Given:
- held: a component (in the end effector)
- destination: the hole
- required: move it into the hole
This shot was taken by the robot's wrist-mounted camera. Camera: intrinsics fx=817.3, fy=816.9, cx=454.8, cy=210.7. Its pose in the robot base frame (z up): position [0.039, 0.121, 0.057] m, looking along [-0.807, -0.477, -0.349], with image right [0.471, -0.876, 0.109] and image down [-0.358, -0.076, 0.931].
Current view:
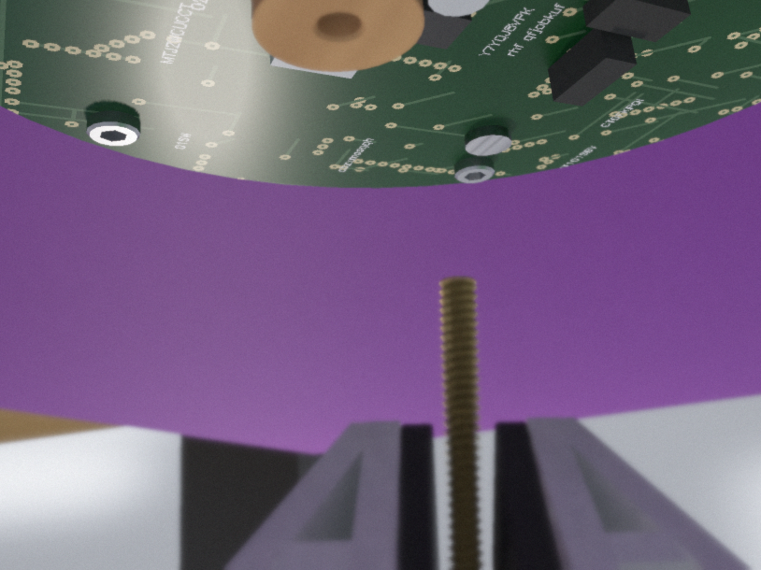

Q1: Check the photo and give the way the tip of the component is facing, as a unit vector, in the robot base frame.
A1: [0.05, -0.07, -1.00]
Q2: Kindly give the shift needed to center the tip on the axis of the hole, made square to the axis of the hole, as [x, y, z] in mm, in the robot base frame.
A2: [2.8, 9.7, 0.0]
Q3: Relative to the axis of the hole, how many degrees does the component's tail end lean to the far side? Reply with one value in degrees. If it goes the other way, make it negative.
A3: 1
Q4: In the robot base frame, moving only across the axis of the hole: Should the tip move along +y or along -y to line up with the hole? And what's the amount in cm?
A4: 0.97 cm +y
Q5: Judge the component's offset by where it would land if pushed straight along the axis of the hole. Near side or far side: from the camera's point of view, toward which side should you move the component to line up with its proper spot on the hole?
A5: Near side
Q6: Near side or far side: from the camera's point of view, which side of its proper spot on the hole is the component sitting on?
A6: Far side
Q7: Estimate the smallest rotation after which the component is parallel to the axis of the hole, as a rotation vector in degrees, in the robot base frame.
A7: [4, 3, 0]
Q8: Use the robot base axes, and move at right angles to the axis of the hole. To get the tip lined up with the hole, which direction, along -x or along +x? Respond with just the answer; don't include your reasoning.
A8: +x
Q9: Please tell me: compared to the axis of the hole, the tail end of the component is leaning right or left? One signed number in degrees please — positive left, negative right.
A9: 5
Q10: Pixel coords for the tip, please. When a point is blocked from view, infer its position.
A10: (458, 280)
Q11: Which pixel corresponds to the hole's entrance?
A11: (339, 27)
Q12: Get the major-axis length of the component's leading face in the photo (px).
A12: 37
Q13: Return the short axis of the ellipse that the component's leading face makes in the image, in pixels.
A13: 10
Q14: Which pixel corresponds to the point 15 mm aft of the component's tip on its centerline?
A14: (463, 479)
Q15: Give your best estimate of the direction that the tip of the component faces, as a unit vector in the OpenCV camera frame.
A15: [-0.03, -0.94, 0.34]
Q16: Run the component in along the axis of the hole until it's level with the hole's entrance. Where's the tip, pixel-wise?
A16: (433, 65)
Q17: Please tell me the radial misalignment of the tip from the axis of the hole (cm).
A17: 1.01
